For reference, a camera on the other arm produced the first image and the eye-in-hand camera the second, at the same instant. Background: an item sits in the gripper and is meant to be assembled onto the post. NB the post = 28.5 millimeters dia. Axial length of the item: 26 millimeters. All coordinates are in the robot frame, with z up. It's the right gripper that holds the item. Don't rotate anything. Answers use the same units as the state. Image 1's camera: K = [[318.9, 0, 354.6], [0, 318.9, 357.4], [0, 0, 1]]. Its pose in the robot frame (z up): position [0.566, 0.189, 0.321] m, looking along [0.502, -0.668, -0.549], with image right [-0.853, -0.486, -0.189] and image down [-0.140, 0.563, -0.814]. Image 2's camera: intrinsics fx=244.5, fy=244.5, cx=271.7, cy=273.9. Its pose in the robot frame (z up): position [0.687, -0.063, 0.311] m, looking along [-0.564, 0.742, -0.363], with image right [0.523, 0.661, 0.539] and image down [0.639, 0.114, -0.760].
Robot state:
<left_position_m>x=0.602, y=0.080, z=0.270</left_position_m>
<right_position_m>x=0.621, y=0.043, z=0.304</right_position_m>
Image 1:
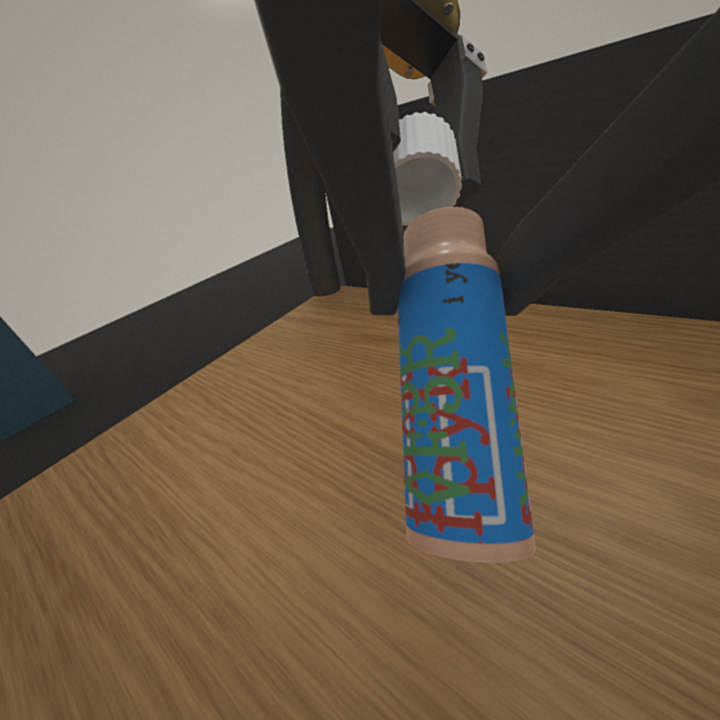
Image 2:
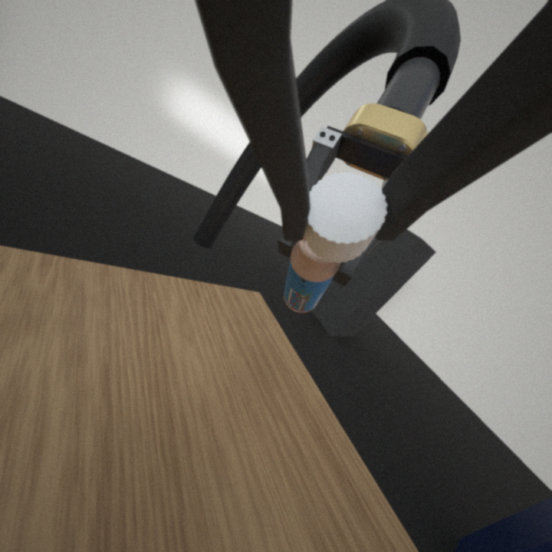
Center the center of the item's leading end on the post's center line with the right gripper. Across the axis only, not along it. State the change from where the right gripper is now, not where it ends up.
x=-0.008, y=0.000, z=0.003
